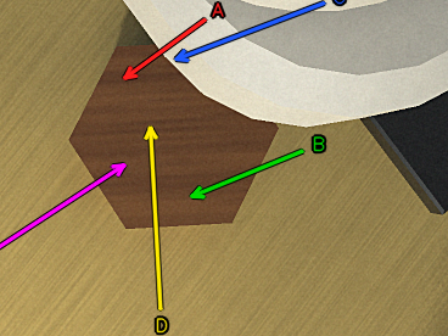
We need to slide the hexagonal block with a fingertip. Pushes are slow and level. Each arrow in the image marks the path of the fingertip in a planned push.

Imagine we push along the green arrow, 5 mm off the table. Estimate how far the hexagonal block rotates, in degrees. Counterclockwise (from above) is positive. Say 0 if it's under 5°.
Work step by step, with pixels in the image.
The push goes from (302, 151) to (192, 196).
In the image, it goes mostly left.
The center of mass is at (170, 137).
The push's line passes below the center of mass.
Pushing left, below the center of mass, turns it clockwise.
Answer: -27
